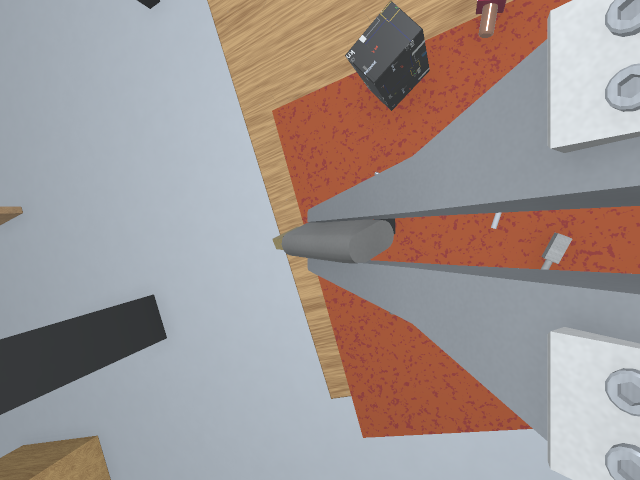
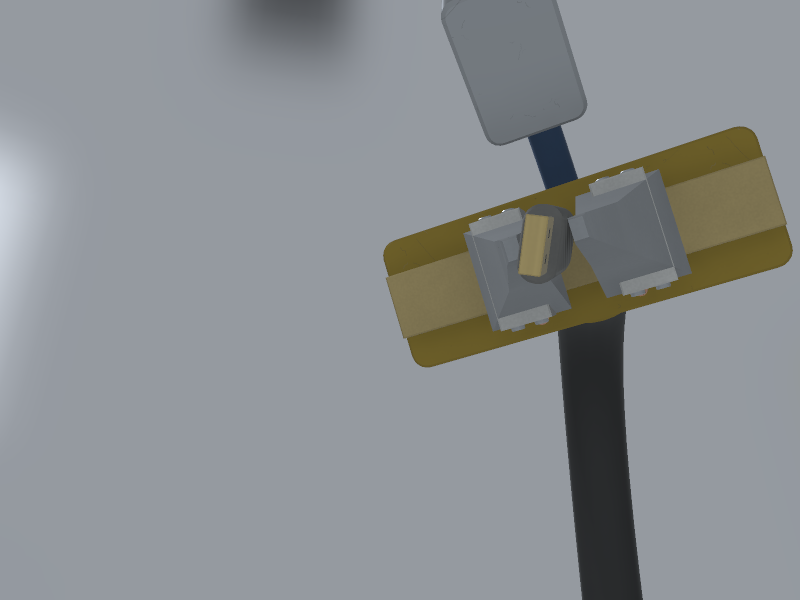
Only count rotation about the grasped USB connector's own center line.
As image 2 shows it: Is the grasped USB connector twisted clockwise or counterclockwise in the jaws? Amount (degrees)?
clockwise, 25°
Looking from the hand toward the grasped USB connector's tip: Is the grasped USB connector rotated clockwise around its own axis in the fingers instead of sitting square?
no
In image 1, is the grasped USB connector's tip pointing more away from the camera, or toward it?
away
